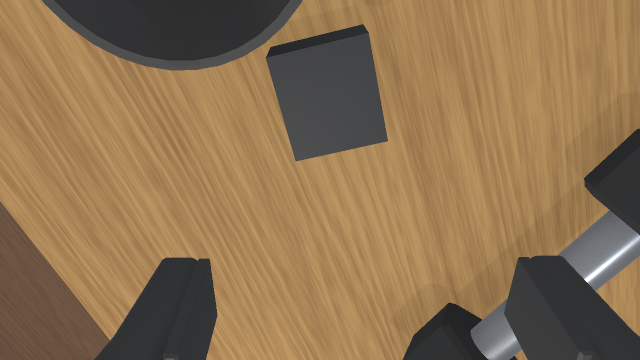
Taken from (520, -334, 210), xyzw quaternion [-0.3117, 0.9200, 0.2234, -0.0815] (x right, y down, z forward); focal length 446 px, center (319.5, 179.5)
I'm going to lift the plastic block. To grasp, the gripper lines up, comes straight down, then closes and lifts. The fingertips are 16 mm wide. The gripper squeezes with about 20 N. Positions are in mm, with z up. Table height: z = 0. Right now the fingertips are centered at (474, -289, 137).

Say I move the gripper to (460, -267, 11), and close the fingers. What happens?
It slips out as the fingers close.

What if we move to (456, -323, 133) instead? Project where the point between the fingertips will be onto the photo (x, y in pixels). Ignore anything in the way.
(533, 213)

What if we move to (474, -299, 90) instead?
(368, 161)

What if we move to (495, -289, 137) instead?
(280, 236)
